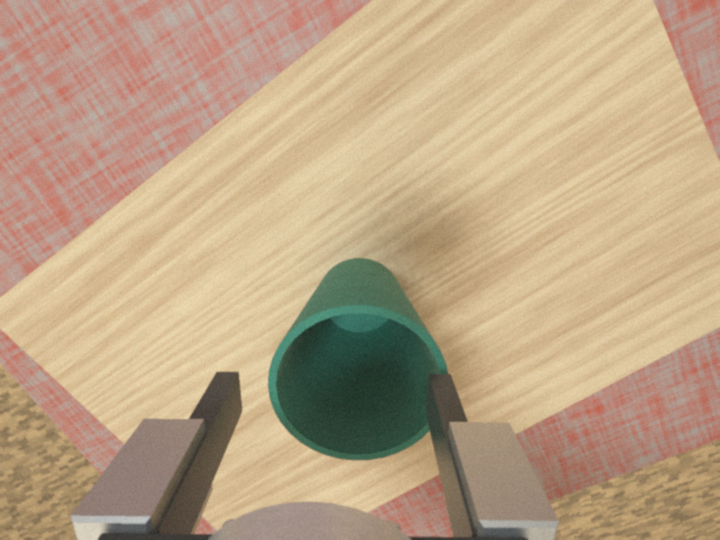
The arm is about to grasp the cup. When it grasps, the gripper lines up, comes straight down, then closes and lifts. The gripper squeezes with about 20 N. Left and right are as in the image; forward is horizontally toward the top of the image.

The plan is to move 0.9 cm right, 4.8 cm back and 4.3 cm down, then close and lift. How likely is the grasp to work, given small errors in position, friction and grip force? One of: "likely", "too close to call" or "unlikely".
unlikely

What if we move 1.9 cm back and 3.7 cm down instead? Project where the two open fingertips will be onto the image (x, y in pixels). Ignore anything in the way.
(265, 378) and (413, 380)

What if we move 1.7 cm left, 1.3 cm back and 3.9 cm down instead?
(231, 365) and (379, 366)
